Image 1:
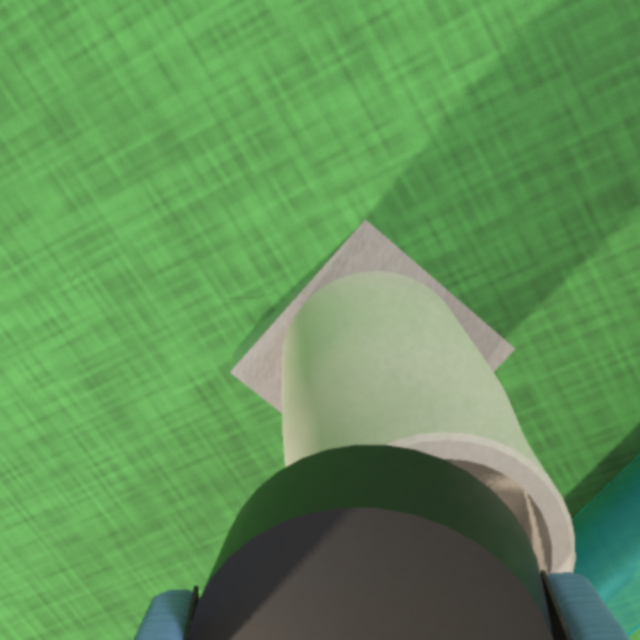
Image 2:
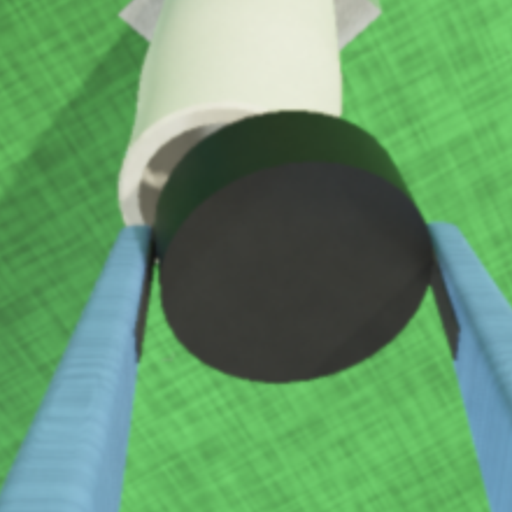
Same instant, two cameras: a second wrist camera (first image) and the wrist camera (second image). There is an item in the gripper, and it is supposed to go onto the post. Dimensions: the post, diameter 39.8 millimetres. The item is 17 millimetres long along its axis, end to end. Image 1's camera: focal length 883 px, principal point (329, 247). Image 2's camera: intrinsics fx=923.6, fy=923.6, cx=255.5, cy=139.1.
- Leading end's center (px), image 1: (378, 592)
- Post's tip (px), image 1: (439, 565)
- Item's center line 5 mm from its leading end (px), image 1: (375, 615)
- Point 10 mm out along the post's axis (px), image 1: (453, 608)
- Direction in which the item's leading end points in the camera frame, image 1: [0.12, -0.22, 0.97]
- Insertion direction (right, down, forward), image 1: [-0.06, -0.21, 0.98]
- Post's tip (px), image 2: (229, 202)
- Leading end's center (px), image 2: (281, 220)
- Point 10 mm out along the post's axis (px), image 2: (225, 235)
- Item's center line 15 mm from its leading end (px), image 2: (296, 274)
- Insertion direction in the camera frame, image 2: [0.04, -0.50, 0.86]
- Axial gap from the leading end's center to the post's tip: 5.3 mm
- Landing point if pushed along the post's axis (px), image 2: (281, 202)
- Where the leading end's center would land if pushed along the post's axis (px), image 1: (373, 570)

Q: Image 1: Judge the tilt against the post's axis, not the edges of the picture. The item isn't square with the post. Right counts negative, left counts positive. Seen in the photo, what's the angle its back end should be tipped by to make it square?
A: -10°

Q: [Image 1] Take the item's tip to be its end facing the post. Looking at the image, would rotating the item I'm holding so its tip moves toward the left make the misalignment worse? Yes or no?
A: No
